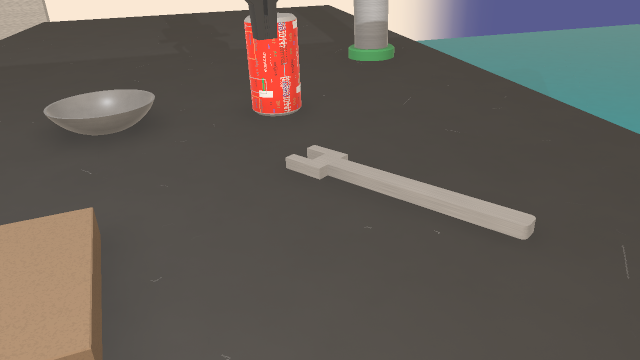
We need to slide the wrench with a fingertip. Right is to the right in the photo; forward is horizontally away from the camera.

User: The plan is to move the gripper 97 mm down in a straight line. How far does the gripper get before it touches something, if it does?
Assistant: All the way
